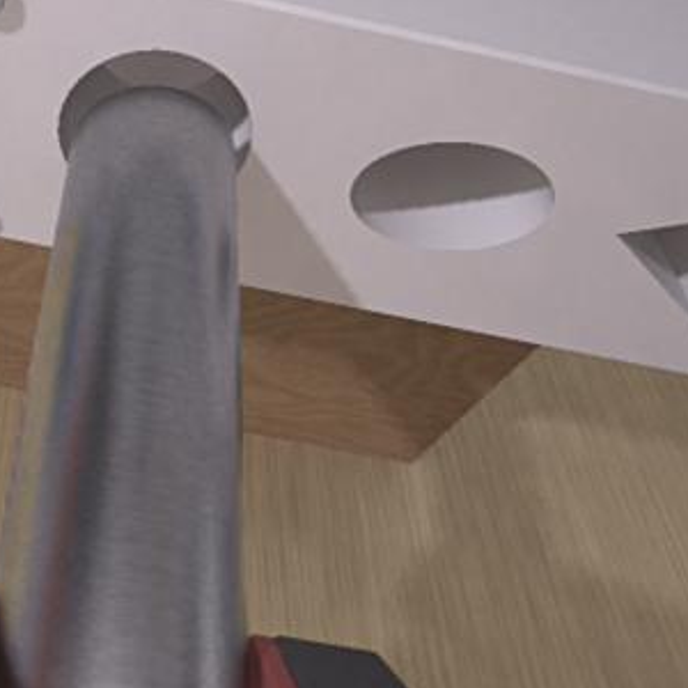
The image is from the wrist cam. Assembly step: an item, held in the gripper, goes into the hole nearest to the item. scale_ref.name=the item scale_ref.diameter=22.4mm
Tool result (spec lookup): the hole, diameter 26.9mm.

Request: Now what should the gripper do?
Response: It's lined up and straight, so guide it straight in.
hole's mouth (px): [153, 138]
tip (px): [152, 156]
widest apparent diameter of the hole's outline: 195 px
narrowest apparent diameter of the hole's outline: 160 px
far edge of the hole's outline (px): [146, 210]
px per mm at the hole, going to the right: 7.2
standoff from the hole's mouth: 3 mm
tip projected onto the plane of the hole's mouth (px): [153, 144]
